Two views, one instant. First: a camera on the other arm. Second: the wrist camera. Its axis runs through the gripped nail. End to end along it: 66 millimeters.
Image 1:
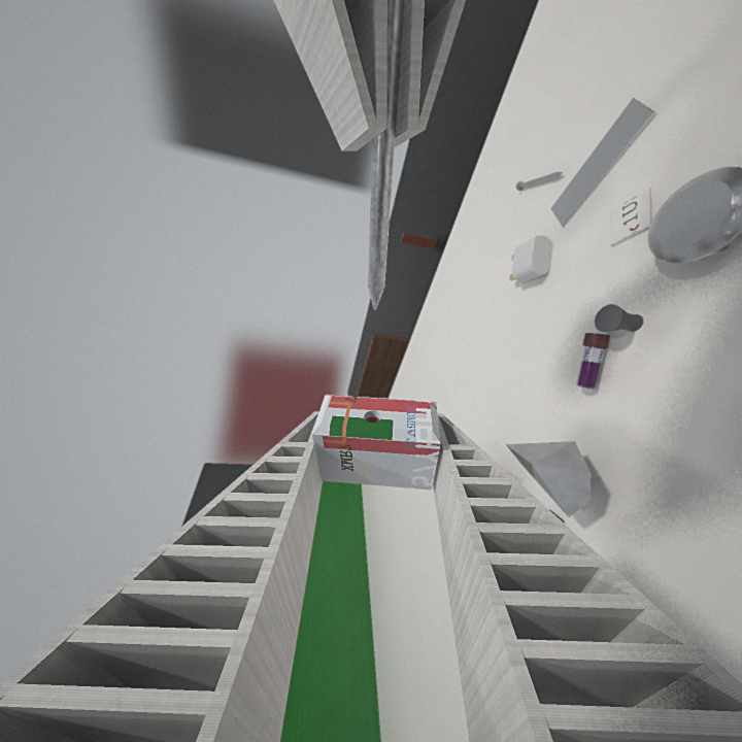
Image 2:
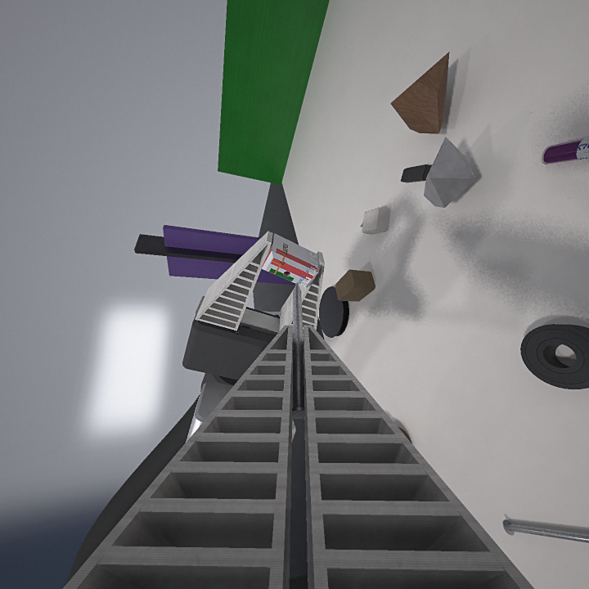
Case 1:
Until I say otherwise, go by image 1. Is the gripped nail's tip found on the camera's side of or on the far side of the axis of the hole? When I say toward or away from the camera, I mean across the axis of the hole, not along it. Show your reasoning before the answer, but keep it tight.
Image 1: tip at (375, 309), hole at (372, 416)
Image 2: tip at (297, 283), hole at (287, 274)
Let g be the gap along the axis, d the offset away from image 1's camera, and s the offset to the right in image 1
s ≈ 1.0 mm
In image 1 it looks 28.8 mm out along the axis: 0.7 g + 0.71 d - 0.01 s = 28.8
In image 2 it looks 4.4 mm out along the axis: 0.63 g - 0.74 d + 0.24 s = 4.4
Solving: g = 25.1 mm, d = 15.8 mm
=> Far side
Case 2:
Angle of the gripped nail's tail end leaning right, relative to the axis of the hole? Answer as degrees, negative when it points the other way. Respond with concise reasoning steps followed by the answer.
Tip at (375, 309)
50 mm back along its center line: (388, 36)
If it were straight, that would be at (373, 39)
The difference has a component of 15.1 px right
At about 5.94 px/mm, that's 15.1 / 5.94 = 2.5 mm
Its tail end leans asin(2.5 / 50) = 3° that way, so its tip points left
=> 3
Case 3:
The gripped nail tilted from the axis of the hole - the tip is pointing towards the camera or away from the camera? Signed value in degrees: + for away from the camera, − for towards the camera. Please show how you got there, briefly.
If it were straight, the gripped nail would be seen about 65° from end-on
It's seen about 62° from end-on
Its tail end leans 65 - 62 = 3° towards the camera, so its tip points away from the camera
=> 3
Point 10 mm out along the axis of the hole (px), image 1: (372, 389)
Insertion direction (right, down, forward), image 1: [0.01, 0.80, 0.60]
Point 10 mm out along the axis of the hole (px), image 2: (286, 284)
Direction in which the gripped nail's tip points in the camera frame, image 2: [0.00, -0.74, 0.68]
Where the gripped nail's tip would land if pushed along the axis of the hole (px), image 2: (297, 256)
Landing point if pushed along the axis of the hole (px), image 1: (375, 381)
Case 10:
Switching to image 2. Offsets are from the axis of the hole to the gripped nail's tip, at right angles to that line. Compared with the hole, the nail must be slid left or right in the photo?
Left
